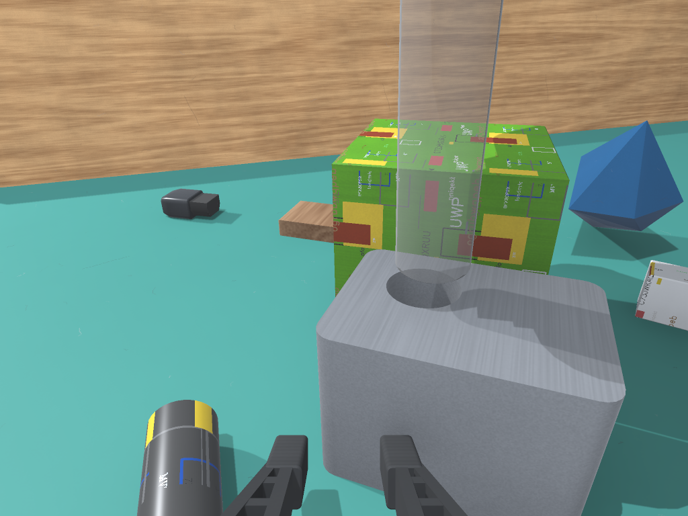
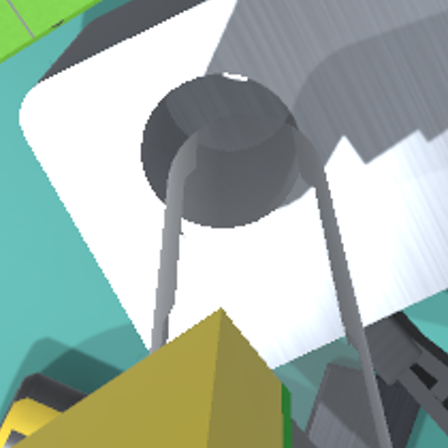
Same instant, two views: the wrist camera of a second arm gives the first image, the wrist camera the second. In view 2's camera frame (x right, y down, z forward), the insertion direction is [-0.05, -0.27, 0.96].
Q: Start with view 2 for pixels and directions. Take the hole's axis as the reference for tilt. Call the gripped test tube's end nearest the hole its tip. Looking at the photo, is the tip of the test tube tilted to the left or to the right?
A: To the left.

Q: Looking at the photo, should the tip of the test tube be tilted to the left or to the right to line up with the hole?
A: To the right.

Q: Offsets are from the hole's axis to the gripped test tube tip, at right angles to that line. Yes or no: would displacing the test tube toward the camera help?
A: Yes

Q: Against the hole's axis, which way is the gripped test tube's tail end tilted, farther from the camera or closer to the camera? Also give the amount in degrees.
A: 4° farther

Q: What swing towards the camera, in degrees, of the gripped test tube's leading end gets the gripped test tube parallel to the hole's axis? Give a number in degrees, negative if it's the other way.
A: -4
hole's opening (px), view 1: (423, 287)
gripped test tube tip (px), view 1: (432, 264)
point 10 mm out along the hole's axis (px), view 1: (425, 262)
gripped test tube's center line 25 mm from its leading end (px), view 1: (437, 195)
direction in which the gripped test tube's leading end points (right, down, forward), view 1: [0.04, 0.84, 0.54]
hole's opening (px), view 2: (221, 152)
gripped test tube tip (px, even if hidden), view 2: (247, 187)
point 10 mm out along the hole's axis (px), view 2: (219, 170)
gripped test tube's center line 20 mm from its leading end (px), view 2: (251, 241)
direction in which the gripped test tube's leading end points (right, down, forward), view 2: [-0.09, -0.34, 0.93]
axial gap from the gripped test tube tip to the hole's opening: 11.9 mm
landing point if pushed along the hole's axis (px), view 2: (248, 165)
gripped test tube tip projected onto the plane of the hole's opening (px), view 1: (429, 294)
